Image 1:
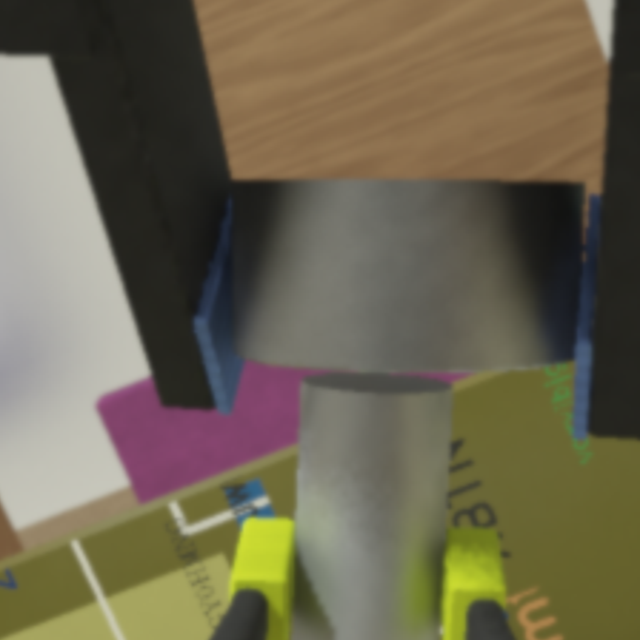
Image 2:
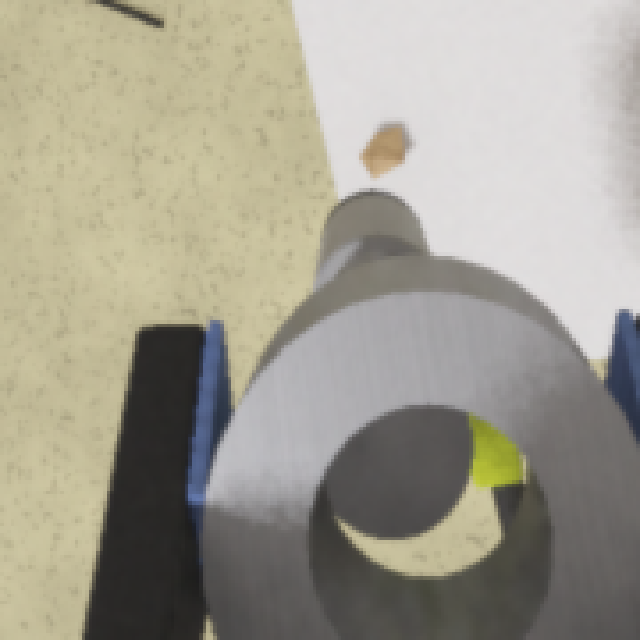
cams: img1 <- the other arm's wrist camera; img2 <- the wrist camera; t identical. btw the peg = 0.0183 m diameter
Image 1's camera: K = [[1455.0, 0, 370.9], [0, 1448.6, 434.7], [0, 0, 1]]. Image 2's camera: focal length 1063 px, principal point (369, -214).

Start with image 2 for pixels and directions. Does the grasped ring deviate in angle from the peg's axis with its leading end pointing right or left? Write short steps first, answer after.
Leading end at (424, 459)
20 mm back along its center line: (430, 539)
If it were straight, that would be at (438, 541)
The difference has a component of 8.0 px left
At about 11.17 px/mm, that's 8.0 / 11.17 = 0.7 mm
Its rear end leans asin(0.7 / 20) = 2° that way, so its leading end points right
So: right
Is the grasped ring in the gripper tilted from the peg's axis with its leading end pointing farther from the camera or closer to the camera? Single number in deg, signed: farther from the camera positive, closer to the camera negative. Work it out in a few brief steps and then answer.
Leading end at (424, 459)
20 mm back along its center line: (430, 539)
If it were straight, that would be at (438, 541)
The difference has a component of 2.6 px closer to the camera
At about 12.74 px/mm, that's 2.6 / 12.74 = 0.2 mm
Its rear end leans asin(0.2 / 20) = 1° that way, so its leading end points farther from the camera
So: +1
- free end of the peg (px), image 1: (377, 382)
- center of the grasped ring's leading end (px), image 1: (406, 353)
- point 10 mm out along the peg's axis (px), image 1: (380, 299)
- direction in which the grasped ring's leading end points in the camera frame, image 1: [-0.01, 0.99, 0.16]
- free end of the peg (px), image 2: (392, 447)
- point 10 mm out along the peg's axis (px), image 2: (395, 482)
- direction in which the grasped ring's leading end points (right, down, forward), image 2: [0.02, 0.25, 0.97]
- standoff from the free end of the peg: 3.8 mm
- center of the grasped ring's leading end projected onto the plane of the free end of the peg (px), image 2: (422, 446)
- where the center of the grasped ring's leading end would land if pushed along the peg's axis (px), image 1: (404, 384)
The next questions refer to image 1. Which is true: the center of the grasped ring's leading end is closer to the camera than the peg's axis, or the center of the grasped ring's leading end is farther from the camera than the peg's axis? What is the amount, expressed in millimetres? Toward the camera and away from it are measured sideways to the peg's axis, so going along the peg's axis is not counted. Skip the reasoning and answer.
0.5 mm closer
